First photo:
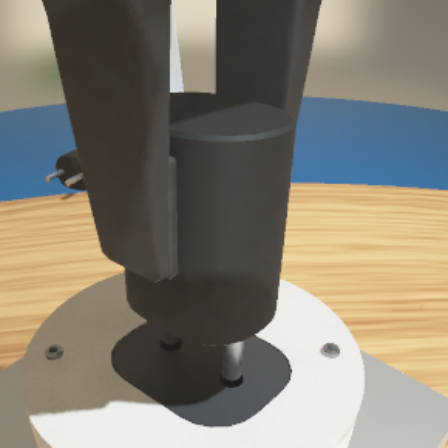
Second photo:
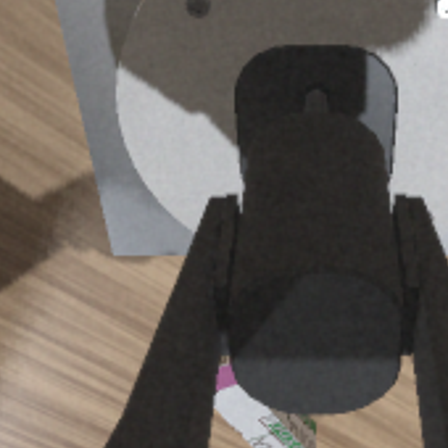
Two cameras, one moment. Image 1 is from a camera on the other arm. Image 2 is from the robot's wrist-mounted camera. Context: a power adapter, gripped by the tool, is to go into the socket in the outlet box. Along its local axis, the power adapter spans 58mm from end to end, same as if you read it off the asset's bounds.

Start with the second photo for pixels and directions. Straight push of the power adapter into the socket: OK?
Yes. It's lined up and straight, so slide it straight in.

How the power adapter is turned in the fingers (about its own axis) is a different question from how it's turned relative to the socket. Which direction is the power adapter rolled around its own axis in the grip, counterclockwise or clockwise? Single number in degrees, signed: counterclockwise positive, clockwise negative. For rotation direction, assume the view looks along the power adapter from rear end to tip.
0

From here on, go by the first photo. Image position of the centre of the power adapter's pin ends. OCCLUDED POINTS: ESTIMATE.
(200, 357)

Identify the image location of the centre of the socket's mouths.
(200, 360)

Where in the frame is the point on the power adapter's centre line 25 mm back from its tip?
(200, 266)

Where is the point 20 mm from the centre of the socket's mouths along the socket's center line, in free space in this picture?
(200, 290)

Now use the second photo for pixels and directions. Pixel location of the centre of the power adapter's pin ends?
(316, 138)

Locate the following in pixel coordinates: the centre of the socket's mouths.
(316, 136)

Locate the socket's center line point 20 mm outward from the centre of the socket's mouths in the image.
(316, 193)

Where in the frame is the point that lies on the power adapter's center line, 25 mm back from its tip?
(316, 213)

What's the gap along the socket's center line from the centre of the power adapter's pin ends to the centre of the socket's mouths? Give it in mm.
1 mm

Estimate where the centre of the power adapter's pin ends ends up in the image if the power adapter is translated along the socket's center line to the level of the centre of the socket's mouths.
(316, 136)

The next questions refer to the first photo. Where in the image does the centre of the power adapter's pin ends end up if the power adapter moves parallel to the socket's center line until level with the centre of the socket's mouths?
(200, 360)
